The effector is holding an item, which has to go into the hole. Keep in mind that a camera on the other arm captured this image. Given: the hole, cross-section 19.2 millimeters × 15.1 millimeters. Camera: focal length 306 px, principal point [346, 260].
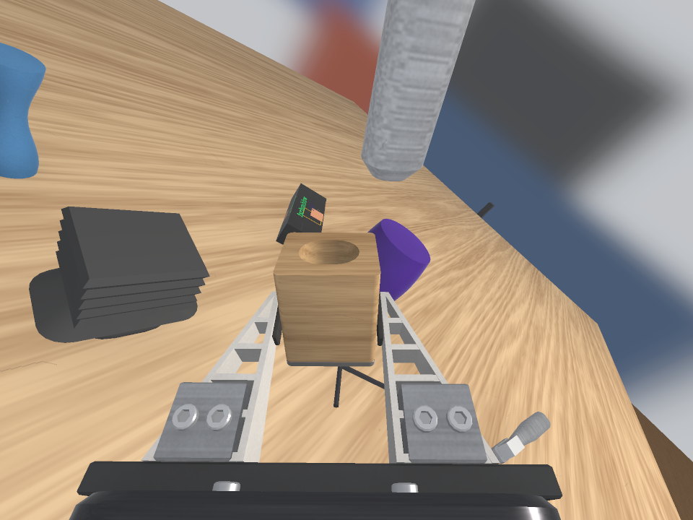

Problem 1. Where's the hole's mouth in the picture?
[329, 251]

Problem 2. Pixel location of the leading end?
[388, 174]

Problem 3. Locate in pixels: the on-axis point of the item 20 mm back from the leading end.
[409, 89]

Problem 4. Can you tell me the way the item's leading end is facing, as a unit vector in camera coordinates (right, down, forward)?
[-0.14, 0.74, 0.66]

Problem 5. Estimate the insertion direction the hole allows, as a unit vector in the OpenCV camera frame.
[0.00, 0.85, 0.53]

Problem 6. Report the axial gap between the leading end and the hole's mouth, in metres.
0.0256

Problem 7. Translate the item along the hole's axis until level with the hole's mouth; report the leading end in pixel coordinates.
[382, 258]

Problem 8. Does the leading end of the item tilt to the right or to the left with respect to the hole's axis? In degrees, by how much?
8° left

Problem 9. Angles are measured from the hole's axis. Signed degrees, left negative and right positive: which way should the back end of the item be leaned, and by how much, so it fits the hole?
-8°

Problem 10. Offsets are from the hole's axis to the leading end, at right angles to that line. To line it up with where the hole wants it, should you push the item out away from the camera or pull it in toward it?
Push out

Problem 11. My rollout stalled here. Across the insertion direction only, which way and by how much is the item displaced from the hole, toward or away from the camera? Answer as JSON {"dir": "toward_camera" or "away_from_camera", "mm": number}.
{"dir": "toward_camera", "mm": 3.5}

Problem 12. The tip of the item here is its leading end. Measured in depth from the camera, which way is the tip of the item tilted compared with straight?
Away from the camera

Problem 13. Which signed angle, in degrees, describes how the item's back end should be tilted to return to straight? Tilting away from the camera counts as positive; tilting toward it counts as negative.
+10°

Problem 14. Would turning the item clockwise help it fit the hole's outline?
Yes.

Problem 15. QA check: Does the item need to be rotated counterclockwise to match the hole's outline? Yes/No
No

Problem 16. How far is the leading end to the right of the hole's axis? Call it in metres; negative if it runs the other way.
+0.0166

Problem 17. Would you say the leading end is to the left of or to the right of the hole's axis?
Right

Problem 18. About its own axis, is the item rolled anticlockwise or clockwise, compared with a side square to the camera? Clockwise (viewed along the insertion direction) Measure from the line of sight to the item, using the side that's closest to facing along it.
Anticlockwise
